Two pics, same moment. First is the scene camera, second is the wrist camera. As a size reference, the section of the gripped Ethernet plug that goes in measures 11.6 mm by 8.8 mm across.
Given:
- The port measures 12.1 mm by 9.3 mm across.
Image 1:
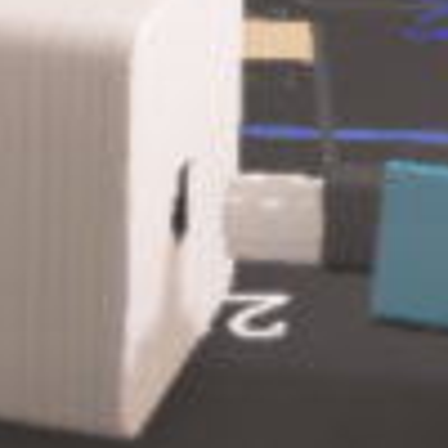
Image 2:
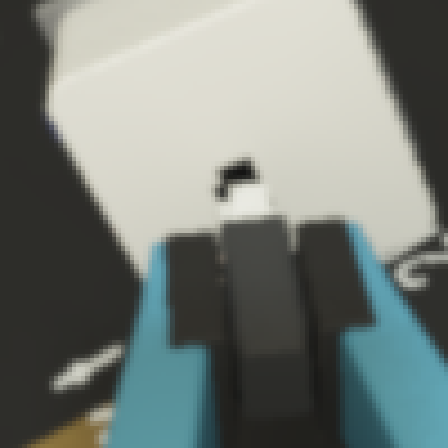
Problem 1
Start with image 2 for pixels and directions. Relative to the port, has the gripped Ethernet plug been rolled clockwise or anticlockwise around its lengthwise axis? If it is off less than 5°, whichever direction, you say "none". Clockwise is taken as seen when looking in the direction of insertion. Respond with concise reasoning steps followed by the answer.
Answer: Across its tip, its midline runs from (225, 213) to (272, 208)
Matched to the port, that would run from (227, 219) to (270, 202)
So it's rolled about 19° clockwise
=> Clockwise
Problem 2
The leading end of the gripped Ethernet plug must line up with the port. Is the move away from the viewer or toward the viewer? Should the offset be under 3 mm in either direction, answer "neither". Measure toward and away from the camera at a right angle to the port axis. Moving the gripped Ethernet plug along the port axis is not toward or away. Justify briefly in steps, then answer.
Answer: Image 2: tip at (249, 211), port at (244, 187)
Image 1: tip at (229, 215), port at (182, 203)
Let g be the gap along the axis, d the offset away from image 2's camera, and s the offset to the right in image 2
s ≈ 0.2 mm
In image 2 it looks 4.5 mm out along the axis: 0.52 g + 0.85 d = 4.5
In image 1 it looks 7.2 mm out along the axis: 0.97 g + 0.04 d + 0.24 s = 7.2
Solving: g = 7.3 mm, d = 0.8 mm
=> neither
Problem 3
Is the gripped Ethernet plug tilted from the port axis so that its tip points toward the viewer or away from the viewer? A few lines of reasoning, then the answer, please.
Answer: If it were straight, the gripped Ethernet plug would be seen about 32° from end-on
It's seen about 28° from end-on
Its rear end leans 32 - 28 = 4° toward the viewer, so its tip points away from the viewer
=> Away
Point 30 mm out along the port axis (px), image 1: (380, 231)
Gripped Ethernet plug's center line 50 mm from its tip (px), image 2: (272, 363)
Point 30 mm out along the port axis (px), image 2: (259, 277)
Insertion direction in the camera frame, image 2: [-0.06, -0.41, 0.91]
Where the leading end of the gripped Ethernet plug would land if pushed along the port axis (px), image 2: (245, 191)
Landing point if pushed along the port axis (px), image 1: (181, 208)
